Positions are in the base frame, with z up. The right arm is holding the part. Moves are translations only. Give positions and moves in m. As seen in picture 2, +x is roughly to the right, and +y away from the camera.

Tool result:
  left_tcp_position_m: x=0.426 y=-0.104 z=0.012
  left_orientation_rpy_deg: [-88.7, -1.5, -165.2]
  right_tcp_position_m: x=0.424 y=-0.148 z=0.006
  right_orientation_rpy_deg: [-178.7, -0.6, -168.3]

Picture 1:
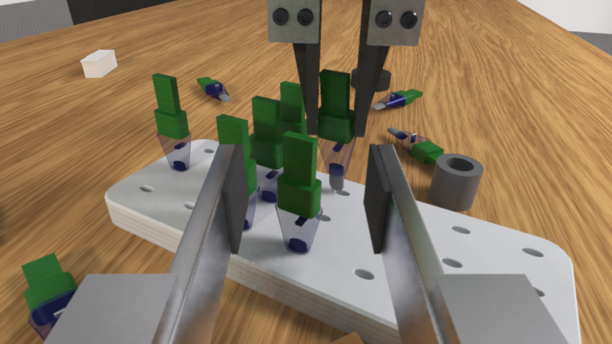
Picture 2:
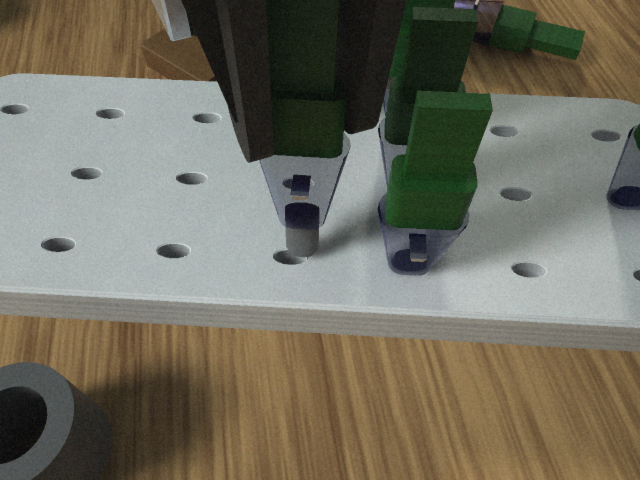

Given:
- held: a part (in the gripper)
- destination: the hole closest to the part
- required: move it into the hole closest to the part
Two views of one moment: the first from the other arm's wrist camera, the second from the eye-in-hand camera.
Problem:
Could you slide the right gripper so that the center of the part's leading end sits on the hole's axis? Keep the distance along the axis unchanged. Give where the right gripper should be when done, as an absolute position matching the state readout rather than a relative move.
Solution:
x=0.421 y=-0.148 z=0.006
